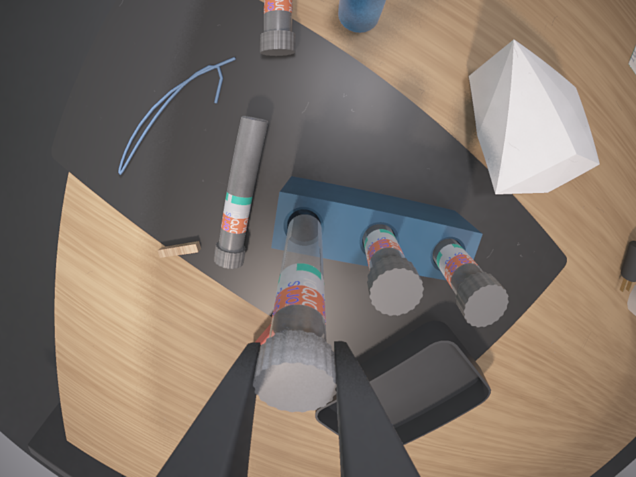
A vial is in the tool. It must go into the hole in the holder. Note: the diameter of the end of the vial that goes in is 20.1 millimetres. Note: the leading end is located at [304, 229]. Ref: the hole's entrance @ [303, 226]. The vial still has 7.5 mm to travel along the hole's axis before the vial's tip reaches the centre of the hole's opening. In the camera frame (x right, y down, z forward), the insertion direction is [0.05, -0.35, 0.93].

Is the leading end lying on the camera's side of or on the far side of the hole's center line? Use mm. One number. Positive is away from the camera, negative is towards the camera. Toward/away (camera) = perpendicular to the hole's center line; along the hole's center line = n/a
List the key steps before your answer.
Leading end at [304, 229], hole at [303, 226]
Gap along the axis ≈ 7.5 mm
Pushed straight in, it lands at [305, 225]
Its miss has a component of 1.7 px towards the camera
Scale that way ≈ 1.52 px/mm
Offset = 1.7 / 1.52 = 1.1 mm
Answer: -1.1
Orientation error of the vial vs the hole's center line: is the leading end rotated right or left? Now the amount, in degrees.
left, 4°
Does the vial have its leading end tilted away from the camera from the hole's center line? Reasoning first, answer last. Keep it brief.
Leading end at [304, 229]
50 mm back along its center line: [301, 273]
If it were straight, that would be at [295, 265]
The difference has a component of 6.6 px away from the camera
At about 1.94 px/mm, that's 6.6 / 1.94 = 3.4 mm
Its back end leans asin(3.4 / 50) = 4° that way, so its leading end points towards the camera
Answer: no
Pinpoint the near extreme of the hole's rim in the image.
[308, 210]
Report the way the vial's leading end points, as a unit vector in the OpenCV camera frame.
[-0.01, -0.43, 0.90]
